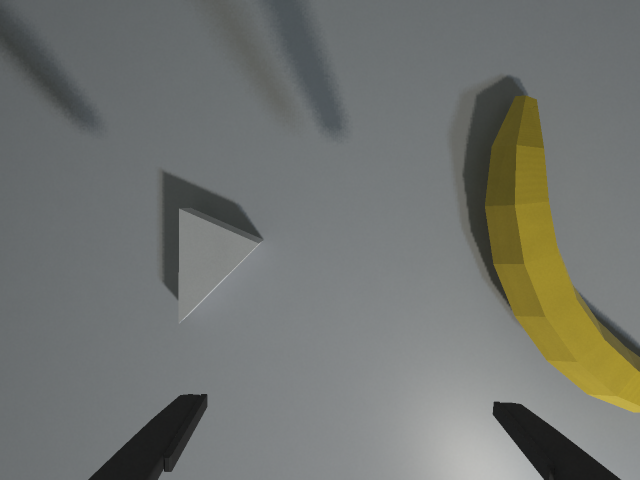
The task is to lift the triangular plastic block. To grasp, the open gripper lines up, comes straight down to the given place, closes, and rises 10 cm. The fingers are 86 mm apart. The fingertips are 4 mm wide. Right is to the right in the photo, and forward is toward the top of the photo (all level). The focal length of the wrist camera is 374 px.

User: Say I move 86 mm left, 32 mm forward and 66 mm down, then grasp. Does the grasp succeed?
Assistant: Yes

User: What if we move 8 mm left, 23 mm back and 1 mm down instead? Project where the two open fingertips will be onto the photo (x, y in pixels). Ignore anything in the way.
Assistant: (185, 467) and (462, 474)
